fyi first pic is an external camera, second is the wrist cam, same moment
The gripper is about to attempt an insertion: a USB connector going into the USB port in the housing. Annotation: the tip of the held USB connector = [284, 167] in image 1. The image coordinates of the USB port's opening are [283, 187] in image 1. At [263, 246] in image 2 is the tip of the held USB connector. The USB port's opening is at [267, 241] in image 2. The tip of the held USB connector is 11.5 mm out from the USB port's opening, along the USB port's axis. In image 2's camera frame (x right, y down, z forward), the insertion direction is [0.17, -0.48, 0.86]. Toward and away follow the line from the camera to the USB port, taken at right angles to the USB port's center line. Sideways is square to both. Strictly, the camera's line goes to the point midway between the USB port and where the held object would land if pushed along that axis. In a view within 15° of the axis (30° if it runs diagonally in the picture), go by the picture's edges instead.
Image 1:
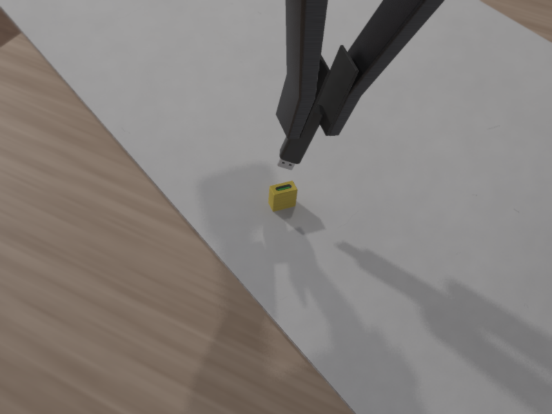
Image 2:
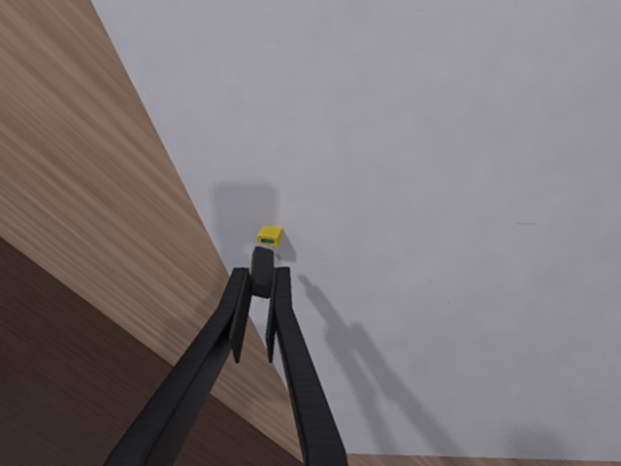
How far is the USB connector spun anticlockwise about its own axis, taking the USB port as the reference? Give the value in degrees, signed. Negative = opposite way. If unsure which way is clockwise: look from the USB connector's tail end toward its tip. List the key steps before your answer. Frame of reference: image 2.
Across its tip, its midline runs from [256, 244] to [269, 248]
Matched to the USB port, that would run from [255, 246] to [270, 245]
So it's rolled about 24° clockwise
Final answer: -24
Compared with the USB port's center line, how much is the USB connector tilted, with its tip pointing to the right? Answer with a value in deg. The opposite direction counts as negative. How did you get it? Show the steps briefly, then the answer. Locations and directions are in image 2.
Tip at [263, 246]
30 mm back along its center line: [262, 279]
If it were straight, that would be at [244, 277]
The difference has a component of 16.4 px to the right
At about 2.03 px/mm, that's 16.4 / 2.03 = 8.1 mm
Its tail end leans asin(8.1 / 30) = 16° that way, so its tip points to the left
Final answer: -16
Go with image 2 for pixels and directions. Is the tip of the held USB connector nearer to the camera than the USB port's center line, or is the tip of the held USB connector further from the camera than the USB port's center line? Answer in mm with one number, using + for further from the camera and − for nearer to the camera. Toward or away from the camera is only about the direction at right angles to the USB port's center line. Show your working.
Image 2: tip at [263, 246], USB port at [267, 241]
Image 1: tip at [284, 167], USB port at [283, 187]
Let g be the gap along the axis, d the offset away from image 2's camera, and s the offset to the right in image 2
s ≈ -0.8 mm
In image 2 it looks 3.9 mm out along the axis: 0.58 g + 0.82 d = 3.9
In image 1 it looks 10.3 mm out along the axis: 0.68 g - 0.73 d - 0.05 s = 10.3
Solving: g = 11.5 mm, d = -3.4 mm
Final answer: -3.4
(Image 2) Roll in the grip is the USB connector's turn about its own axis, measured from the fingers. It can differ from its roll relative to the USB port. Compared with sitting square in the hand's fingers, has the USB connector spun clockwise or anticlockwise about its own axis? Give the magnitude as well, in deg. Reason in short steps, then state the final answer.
Across its tip, its midline runs from [256, 244] to [269, 248]
Square in the fingers, that would run from [255, 246] to [270, 245]
So it's rolled about 24° clockwise
Final answer: Clockwise, 24°
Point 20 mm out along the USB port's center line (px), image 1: [286, 159]
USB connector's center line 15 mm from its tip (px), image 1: [295, 145]
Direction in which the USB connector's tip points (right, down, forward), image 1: [-0.34, 0.67, 0.66]
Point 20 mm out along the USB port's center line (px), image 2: [257, 258]
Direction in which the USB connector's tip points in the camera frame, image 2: [-0.12, -0.51, 0.85]
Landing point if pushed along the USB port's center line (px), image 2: [268, 236]
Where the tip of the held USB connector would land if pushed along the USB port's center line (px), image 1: [283, 182]
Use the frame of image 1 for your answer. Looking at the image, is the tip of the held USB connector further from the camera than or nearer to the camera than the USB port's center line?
Further
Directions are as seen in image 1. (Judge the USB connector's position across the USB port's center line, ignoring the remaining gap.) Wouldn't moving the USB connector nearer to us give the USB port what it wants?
Yes
